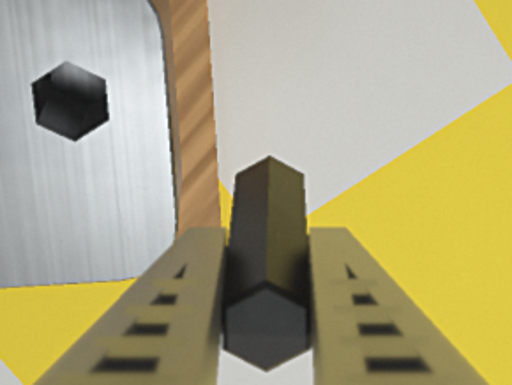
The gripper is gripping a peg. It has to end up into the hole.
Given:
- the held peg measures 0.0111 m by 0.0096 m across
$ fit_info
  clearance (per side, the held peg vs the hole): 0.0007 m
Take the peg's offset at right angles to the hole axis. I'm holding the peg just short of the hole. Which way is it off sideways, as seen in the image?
Right.
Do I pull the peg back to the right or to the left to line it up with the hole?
left
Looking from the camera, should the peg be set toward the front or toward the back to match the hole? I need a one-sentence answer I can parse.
It should be set toward the front.
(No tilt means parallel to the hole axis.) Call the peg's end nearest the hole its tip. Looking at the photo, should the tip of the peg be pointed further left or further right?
It should be pointed further left.
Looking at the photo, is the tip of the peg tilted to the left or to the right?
To the right.
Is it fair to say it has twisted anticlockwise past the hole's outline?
No
